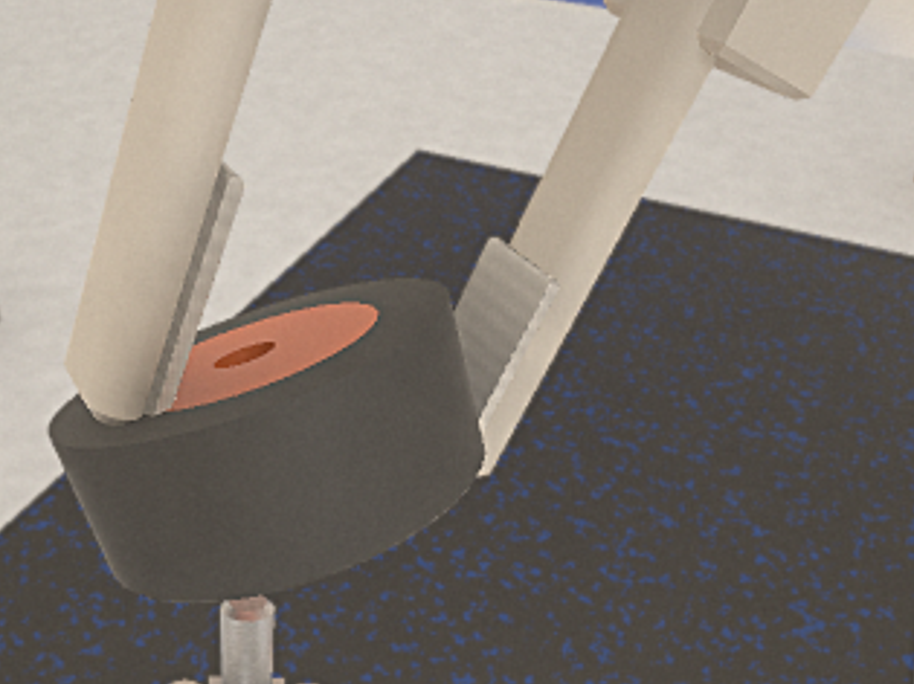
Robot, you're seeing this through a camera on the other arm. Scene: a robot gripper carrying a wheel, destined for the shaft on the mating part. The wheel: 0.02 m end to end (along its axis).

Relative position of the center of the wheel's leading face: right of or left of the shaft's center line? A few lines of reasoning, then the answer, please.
Leading end at (295,501), shaft at (247,601)
Gap along the axis ≈ 15.2 mm
Pushed straight on, it lands at (290,602)
Its miss has a component of 43.2 px right
Scale that way ≈ 7.22 px/mm
Offset = 43.2 / 7.22 = 6.0 mm
So: Right
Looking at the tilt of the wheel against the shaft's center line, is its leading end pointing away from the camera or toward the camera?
Toward
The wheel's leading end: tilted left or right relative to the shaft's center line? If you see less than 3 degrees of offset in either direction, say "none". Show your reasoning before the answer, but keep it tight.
Leading end at (295,501)
10 mm back along its center line: (270,430)
If it were straight, that would be at (298,428)
The difference has a component of 27.7 px left
At about 8.01 px/mm, that's 27.7 / 8.01 = 3.5 mm
Its tail end leans asin(3.5 / 10) = 20° that way, so its leading end points right
So: Right
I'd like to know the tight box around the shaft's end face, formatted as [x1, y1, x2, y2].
[228, 592, 266, 611]
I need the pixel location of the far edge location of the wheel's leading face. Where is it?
(296,438)
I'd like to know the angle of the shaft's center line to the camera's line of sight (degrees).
60 degrees
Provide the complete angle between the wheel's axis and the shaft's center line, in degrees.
20 degrees
